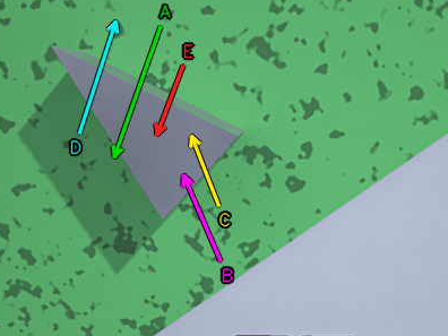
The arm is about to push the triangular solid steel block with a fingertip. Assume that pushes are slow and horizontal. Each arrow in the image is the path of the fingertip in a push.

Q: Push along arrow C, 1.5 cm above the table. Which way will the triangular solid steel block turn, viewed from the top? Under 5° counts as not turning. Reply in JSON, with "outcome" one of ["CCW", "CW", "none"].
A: {"outcome": "CCW"}
